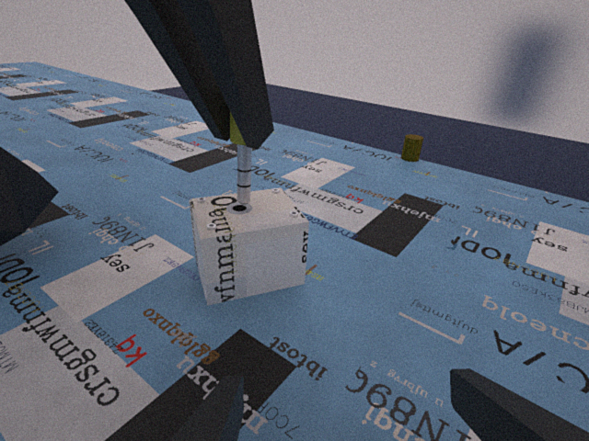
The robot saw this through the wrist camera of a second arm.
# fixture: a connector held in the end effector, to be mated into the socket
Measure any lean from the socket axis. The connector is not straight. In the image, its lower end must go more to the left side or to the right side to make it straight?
right
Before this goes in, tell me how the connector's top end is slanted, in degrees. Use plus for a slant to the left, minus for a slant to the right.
-2°
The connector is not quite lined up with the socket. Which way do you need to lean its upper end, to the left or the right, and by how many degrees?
To the left, 2°
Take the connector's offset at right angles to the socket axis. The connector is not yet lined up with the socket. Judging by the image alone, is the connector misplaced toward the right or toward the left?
Toward the right
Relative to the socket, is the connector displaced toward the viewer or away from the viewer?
Away from the viewer
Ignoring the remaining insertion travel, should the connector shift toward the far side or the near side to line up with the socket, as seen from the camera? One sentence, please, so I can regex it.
It should shift toward the near side.
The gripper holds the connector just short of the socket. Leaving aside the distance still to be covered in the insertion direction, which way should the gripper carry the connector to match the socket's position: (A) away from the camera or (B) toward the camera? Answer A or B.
B
